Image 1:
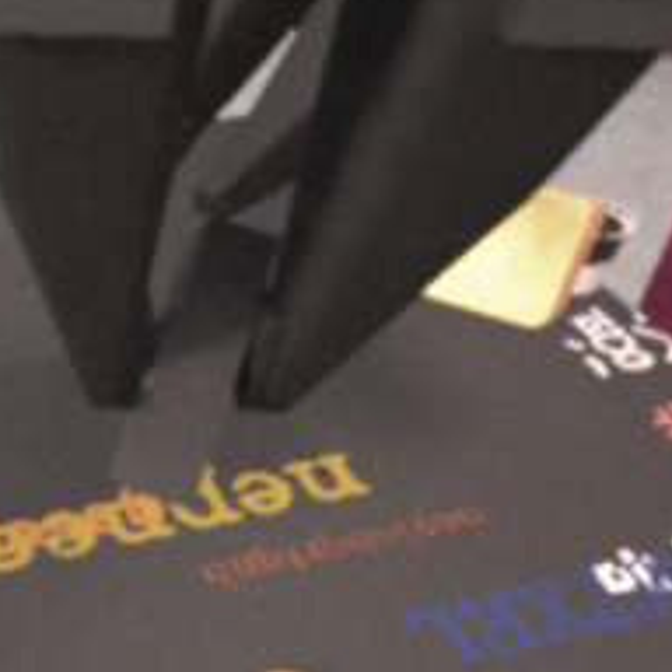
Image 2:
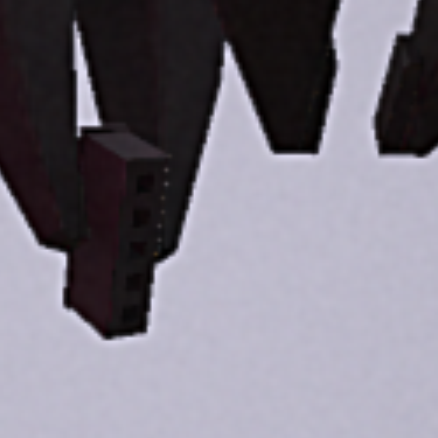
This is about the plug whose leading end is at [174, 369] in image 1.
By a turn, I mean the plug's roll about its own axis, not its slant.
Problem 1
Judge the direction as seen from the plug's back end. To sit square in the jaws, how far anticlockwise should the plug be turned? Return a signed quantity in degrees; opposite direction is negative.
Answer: +16.2
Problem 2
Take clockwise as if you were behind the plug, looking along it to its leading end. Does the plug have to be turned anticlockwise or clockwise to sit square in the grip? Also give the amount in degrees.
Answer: 16.2 degrees anticlockwise
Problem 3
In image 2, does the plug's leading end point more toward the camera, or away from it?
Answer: Toward
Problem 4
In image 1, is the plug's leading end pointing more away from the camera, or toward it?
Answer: Away
